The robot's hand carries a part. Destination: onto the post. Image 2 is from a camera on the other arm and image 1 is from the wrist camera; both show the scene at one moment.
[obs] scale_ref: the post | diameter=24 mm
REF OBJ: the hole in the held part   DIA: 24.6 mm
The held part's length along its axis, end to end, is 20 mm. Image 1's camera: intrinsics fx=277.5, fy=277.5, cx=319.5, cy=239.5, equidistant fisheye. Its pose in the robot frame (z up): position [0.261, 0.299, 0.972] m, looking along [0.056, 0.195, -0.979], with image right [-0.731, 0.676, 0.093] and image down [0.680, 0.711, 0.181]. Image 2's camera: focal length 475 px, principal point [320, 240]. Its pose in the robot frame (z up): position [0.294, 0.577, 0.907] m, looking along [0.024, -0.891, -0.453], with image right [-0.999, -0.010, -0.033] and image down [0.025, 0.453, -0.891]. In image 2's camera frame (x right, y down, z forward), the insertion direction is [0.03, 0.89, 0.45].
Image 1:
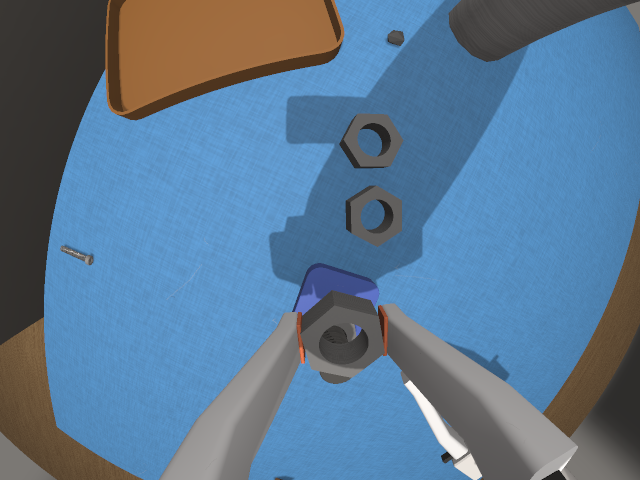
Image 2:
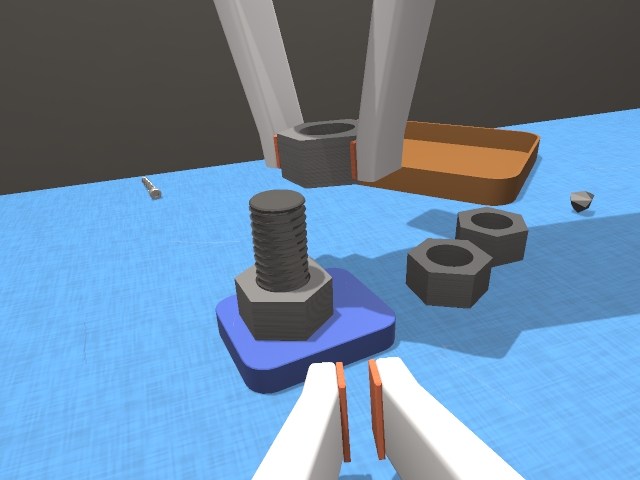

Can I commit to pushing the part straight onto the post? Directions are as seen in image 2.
Not yet. Tilt the part's rear end 3° right and 3° towards the camera, pivoting on its leading end. Shift the part 23.9 mm left and 23.2 mm towards the camera. Then guide it straight on.
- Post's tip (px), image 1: [338, 370]
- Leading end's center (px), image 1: [340, 325]
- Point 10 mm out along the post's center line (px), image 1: [340, 380]
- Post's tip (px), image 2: [276, 198]
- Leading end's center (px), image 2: [330, 173]
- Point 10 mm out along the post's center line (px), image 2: [274, 175]
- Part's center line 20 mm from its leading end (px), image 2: [326, 129]
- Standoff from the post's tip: 1.7 mm
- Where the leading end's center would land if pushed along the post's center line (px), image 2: [330, 177]
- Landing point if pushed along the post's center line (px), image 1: [340, 324]
